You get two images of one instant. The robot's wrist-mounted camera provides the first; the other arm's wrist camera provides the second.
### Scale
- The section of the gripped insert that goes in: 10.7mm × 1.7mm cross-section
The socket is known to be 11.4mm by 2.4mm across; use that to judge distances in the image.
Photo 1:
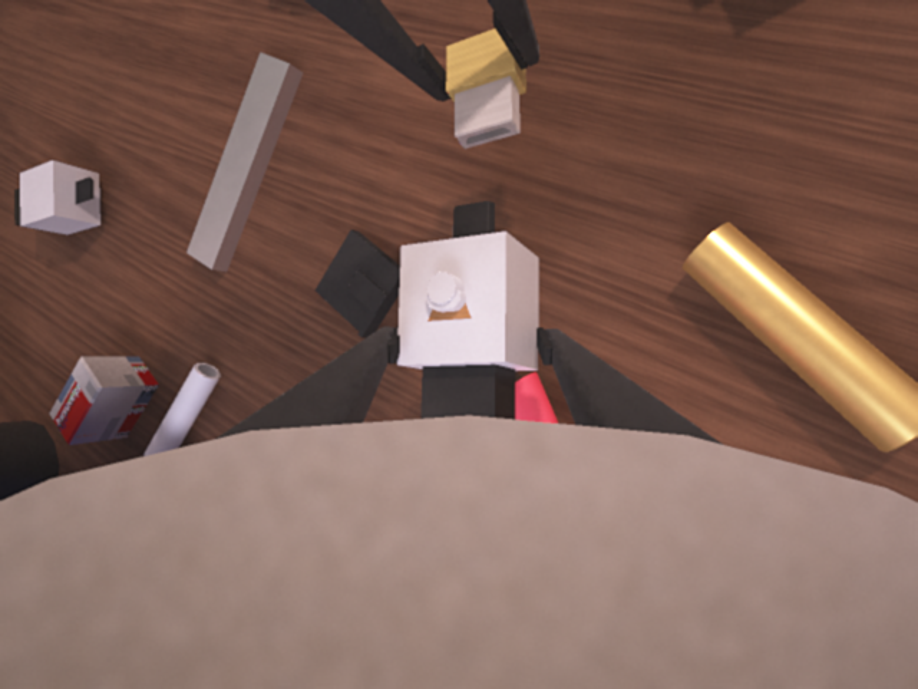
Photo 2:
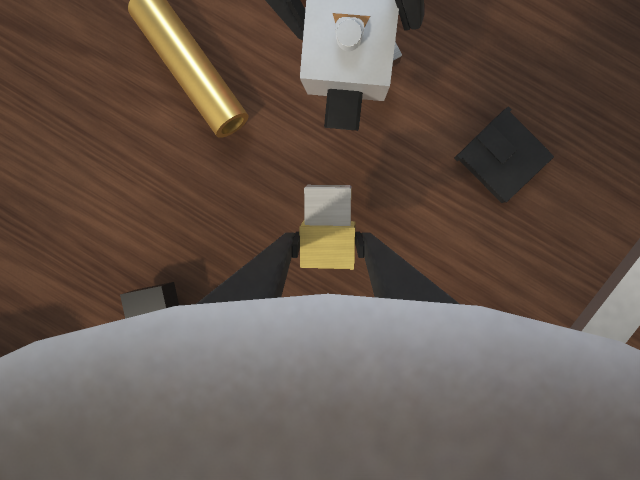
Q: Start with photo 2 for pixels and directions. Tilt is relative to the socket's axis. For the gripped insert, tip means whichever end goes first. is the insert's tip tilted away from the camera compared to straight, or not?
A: no
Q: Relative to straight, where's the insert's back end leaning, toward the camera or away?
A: It's leaning away from the camera.
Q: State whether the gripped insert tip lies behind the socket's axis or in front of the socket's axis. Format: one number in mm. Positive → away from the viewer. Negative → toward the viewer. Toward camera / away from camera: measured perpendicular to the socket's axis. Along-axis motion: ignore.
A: -0.2
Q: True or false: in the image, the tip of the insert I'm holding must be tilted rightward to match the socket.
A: True
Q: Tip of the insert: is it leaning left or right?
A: Left.
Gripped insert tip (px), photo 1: (472, 204)
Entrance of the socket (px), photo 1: (487, 135)
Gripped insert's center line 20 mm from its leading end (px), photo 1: (471, 289)
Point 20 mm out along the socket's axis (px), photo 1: (488, 210)
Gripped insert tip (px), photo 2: (341, 128)
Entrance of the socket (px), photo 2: (328, 186)
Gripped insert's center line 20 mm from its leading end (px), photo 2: (348, 60)
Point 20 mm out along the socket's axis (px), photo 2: (328, 120)
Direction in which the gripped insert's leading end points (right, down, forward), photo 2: [-0.10, 0.98, 0.14]
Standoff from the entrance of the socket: 17.5 mm
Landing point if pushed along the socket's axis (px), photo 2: (340, 186)
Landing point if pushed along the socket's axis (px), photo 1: (472, 140)
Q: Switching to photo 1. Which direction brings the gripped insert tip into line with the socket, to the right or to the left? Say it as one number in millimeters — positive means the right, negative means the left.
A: +3.6
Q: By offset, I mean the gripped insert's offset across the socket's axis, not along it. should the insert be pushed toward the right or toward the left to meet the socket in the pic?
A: toward the right
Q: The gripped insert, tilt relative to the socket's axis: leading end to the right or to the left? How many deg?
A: 2° right
